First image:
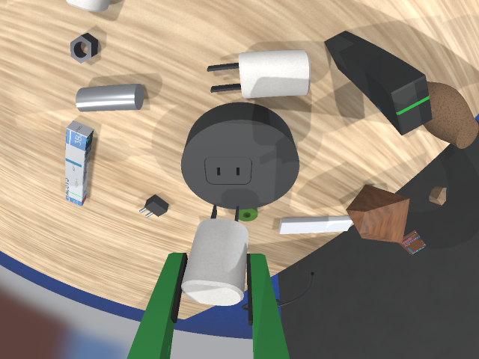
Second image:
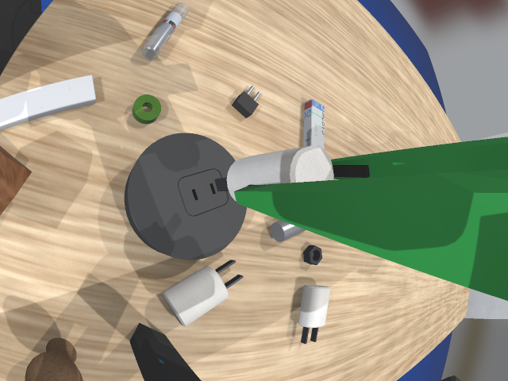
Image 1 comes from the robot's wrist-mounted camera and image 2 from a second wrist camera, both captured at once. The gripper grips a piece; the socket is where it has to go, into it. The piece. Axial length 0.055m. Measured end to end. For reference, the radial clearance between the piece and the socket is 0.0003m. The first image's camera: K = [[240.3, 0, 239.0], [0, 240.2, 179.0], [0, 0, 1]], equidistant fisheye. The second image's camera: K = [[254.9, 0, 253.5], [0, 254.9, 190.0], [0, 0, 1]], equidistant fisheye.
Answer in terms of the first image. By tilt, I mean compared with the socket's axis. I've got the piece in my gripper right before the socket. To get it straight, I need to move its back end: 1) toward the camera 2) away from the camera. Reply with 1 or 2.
2

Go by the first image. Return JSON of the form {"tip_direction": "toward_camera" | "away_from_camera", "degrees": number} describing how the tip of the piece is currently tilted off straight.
{"tip_direction": "away_from_camera", "degrees": 9}

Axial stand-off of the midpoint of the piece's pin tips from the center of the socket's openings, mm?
30.8 mm

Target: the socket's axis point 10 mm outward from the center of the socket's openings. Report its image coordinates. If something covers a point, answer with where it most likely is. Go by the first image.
(227, 182)

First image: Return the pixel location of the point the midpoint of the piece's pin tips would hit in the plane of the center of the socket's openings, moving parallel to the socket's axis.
(228, 172)

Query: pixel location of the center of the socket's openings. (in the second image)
(204, 191)

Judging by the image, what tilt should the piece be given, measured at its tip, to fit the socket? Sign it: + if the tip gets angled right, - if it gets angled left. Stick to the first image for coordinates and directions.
-5°

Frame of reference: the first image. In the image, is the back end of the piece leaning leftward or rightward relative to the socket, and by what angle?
Leftward, 5°

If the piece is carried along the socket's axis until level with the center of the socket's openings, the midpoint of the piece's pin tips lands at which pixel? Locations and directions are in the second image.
(203, 190)

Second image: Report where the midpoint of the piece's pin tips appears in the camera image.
(226, 181)

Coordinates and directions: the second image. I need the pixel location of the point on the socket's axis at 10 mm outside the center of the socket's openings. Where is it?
(210, 189)

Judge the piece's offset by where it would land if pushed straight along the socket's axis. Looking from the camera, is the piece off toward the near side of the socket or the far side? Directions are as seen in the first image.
Far side

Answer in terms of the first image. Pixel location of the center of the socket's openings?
(228, 171)

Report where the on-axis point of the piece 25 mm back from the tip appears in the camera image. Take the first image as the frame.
(220, 242)

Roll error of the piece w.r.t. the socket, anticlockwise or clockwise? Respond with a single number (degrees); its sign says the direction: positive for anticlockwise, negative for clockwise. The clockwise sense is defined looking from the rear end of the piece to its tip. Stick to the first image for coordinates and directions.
1

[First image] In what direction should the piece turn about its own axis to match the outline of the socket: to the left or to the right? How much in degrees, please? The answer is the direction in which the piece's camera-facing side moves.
1 degree right

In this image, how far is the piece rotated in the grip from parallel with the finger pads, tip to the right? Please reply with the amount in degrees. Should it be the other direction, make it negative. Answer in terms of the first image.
5

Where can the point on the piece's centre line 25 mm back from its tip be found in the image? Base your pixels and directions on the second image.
(260, 178)

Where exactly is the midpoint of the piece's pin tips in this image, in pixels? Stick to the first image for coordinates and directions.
(226, 209)

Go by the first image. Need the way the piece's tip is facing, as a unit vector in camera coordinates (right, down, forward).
[0.08, -0.57, 0.82]

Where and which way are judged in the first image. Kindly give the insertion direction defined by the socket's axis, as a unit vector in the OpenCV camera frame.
[0.00, -0.69, 0.72]
